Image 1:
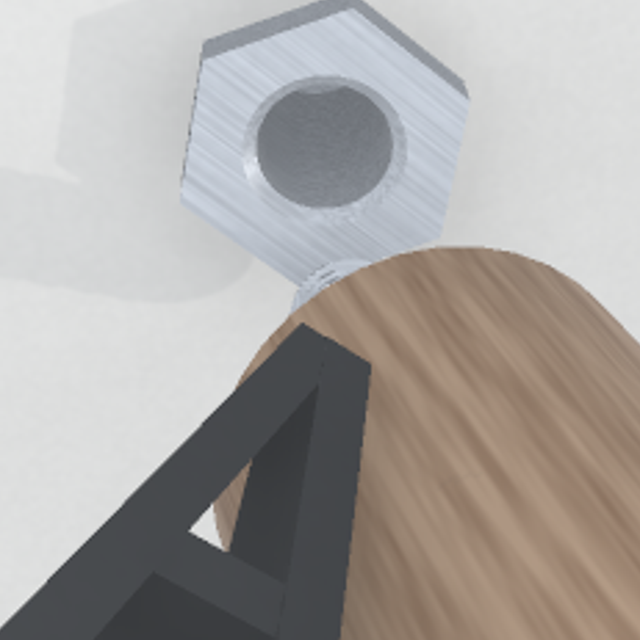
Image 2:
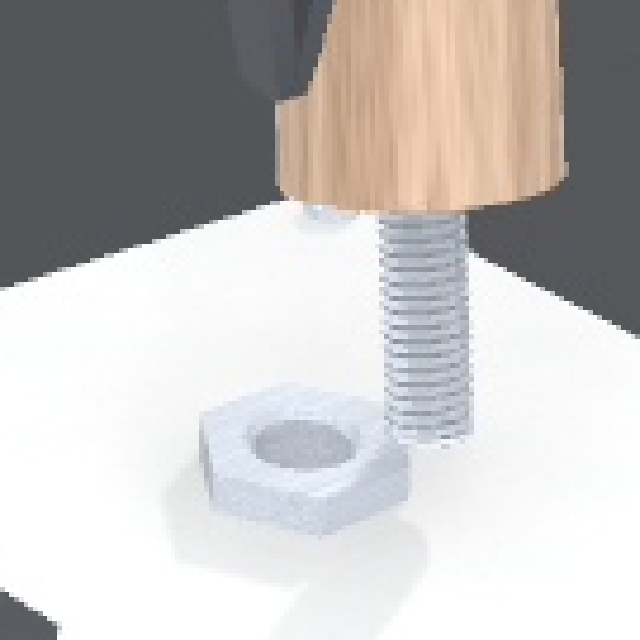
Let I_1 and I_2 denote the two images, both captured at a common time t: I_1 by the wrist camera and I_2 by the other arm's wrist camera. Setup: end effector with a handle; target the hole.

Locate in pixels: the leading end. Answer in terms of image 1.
(345, 311)
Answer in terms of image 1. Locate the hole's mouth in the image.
(325, 152)
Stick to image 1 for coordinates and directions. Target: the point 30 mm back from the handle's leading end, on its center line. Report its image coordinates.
(475, 517)
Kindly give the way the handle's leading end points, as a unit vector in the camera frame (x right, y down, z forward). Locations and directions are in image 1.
[-0.33, -0.24, 0.91]
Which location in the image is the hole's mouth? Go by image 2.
(303, 437)
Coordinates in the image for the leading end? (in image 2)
(430, 433)
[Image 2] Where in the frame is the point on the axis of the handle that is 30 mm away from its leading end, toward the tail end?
(417, 98)
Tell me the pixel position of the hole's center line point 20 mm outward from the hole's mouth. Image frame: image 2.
(312, 234)
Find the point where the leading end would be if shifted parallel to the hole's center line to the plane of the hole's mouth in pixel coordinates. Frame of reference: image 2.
(429, 446)
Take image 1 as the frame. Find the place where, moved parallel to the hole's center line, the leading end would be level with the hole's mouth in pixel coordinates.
(344, 302)
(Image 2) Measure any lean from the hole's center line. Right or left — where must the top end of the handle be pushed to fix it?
It must be pushed to the right.
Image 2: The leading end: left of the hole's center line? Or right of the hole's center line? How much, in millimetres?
Right, 11.3 mm
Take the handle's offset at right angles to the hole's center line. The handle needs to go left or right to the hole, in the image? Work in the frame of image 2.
Left
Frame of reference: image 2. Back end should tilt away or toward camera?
toward
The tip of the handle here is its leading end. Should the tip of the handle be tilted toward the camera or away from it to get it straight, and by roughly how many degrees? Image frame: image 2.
Away from the camera, 11°
